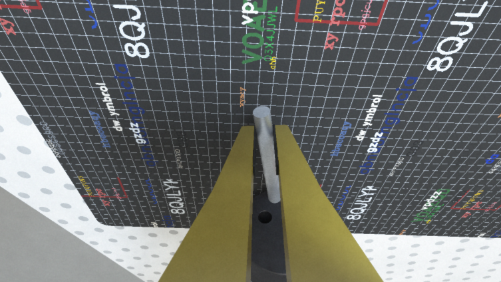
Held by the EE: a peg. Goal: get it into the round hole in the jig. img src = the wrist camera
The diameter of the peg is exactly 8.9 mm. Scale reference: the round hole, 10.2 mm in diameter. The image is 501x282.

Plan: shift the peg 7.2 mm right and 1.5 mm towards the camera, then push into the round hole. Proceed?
No. That move goes the wrong way. Tilt the peg's tail end 5.2° right, pivoting on its tip. Shift the peg 7.2 mm left and 1.5 mm towards the camera. Then push it straight in.

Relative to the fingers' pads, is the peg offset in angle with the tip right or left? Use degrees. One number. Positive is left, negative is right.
-5.2

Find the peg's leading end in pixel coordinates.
(274, 197)

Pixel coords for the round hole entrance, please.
(265, 216)

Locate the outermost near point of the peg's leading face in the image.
(275, 203)

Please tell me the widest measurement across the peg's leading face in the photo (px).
13 px

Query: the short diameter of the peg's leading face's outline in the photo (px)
11 px

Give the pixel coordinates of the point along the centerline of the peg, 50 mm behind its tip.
(267, 149)

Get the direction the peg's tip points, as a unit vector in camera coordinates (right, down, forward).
[0.14, 0.69, 0.71]

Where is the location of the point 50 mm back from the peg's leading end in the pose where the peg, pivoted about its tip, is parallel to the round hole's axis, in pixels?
(275, 148)

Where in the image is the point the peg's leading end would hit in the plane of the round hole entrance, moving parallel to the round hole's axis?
(274, 215)
